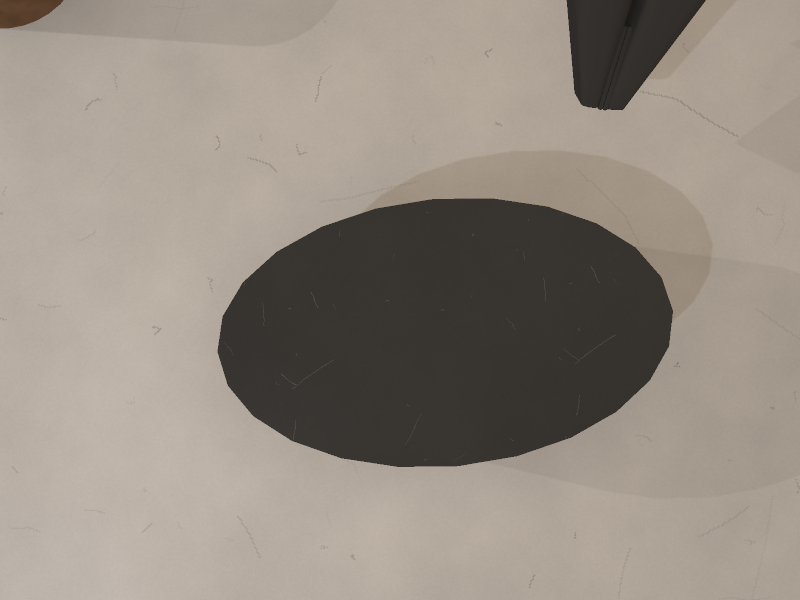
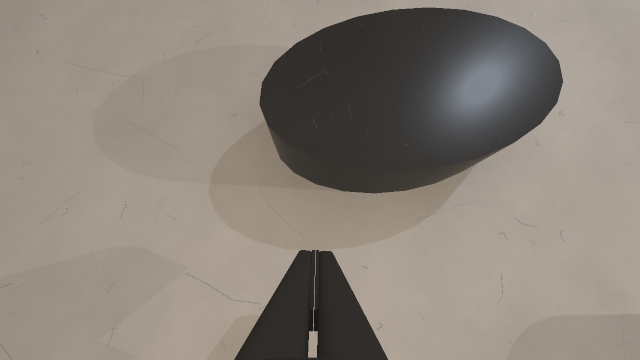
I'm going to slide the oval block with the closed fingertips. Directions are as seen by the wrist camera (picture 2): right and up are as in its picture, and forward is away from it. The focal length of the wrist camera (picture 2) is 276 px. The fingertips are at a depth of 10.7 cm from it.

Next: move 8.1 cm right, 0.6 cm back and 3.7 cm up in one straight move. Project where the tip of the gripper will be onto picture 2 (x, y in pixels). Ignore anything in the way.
(536, 164)

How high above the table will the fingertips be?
5.2 cm

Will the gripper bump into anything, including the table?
No

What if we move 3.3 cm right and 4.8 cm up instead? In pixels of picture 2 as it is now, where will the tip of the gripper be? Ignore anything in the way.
(399, 137)

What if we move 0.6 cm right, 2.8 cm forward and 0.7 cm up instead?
(329, 230)

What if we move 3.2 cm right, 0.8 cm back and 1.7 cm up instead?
(405, 219)

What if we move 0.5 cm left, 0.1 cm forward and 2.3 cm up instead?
(301, 201)

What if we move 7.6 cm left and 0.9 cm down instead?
(120, 284)
